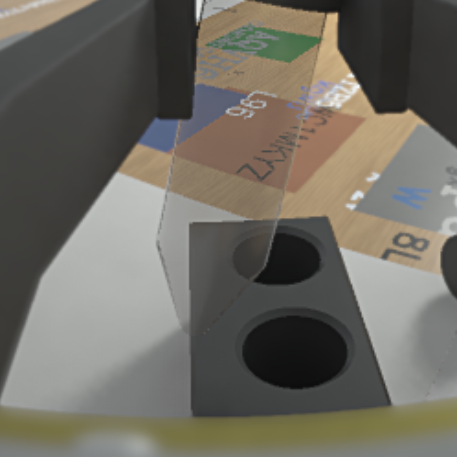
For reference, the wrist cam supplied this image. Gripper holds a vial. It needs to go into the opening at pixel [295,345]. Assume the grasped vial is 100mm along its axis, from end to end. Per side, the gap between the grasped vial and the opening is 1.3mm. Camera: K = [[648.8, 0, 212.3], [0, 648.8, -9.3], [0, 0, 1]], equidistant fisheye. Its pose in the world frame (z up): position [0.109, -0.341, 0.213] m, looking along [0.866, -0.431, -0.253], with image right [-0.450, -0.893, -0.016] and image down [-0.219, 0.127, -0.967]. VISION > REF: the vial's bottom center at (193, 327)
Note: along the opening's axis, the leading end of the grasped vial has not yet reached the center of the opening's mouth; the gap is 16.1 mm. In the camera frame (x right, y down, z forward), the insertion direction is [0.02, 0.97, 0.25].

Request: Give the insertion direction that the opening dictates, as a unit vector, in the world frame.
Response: [0.00, 0.00, -1.00]
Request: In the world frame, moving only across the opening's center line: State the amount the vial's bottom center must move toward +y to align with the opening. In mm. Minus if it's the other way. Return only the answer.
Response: -29
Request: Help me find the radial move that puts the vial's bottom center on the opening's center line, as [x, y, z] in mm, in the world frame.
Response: [-6.1, -29.0, 0.0]
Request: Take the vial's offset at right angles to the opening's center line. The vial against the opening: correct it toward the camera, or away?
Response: away
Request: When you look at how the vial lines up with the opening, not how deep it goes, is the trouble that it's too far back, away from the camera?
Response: No
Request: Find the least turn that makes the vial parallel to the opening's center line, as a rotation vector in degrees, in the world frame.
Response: [-14, -2, 0]
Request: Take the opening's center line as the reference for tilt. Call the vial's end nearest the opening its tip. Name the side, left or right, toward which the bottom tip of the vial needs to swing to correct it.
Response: right
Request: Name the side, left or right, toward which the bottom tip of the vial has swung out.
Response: left
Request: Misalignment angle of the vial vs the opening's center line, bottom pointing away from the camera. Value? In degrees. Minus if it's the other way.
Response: -9
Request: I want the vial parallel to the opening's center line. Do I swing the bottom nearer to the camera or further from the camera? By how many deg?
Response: Further, 9°
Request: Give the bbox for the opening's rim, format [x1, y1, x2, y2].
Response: [242, 311, 348, 384]
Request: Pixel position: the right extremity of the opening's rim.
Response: (348, 344)
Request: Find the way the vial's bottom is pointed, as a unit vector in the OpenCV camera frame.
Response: [-0.19, 0.97, 0.11]
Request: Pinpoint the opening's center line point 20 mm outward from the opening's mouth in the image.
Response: (299, 296)
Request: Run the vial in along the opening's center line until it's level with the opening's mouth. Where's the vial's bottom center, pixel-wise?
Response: (195, 367)
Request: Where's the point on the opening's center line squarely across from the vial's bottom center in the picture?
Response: (298, 306)
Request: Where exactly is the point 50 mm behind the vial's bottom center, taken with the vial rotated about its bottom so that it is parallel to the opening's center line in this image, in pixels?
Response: (186, 169)
